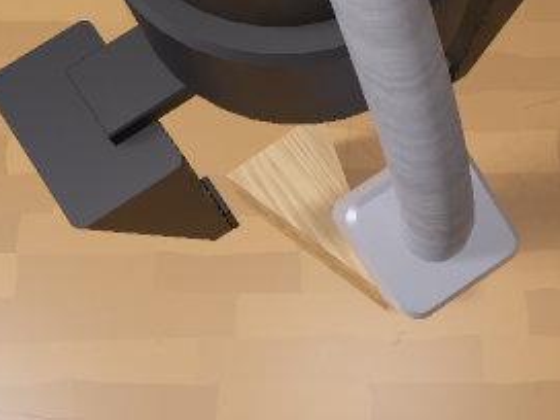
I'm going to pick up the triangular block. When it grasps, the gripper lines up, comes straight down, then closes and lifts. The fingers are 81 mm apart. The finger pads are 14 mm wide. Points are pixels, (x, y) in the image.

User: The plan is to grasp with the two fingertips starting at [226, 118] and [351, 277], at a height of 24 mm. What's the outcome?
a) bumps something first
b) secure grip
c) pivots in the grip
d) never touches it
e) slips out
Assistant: a
